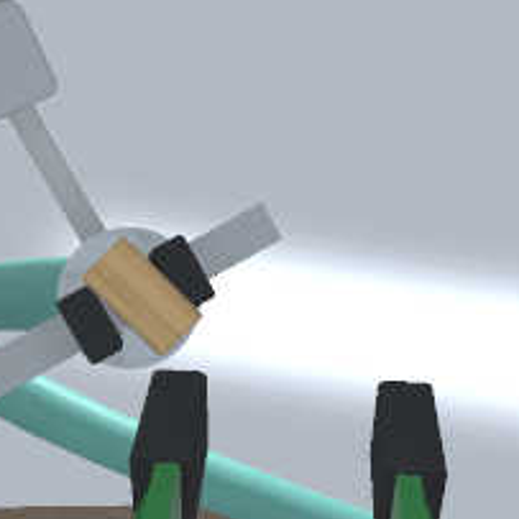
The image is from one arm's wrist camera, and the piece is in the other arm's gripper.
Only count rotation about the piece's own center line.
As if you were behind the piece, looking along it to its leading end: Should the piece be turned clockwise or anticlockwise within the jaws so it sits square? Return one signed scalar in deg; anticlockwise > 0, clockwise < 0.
+16

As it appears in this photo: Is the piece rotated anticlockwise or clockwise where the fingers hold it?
Anticlockwise

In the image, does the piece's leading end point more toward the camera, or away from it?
Toward
